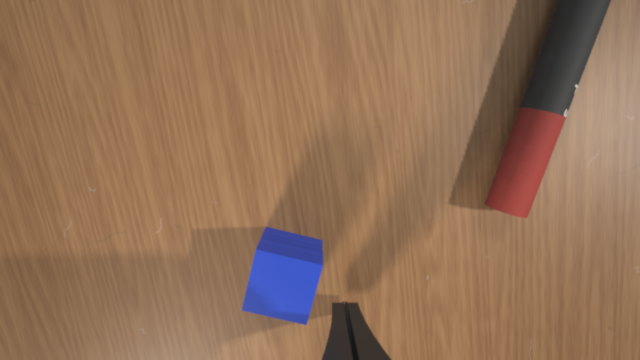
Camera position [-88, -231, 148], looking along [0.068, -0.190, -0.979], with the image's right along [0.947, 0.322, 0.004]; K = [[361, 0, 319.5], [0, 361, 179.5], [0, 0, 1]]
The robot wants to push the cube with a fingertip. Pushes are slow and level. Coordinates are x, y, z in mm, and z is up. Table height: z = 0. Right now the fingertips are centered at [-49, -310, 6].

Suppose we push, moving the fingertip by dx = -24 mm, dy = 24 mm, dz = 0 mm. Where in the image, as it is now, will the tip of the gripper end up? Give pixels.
[310, 244]

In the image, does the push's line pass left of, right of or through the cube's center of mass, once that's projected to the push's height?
Right of it

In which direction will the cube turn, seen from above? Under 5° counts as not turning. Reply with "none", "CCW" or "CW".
CCW

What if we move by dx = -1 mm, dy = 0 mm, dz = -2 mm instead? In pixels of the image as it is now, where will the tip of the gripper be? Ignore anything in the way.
[341, 306]

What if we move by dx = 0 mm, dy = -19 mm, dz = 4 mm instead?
[330, 353]
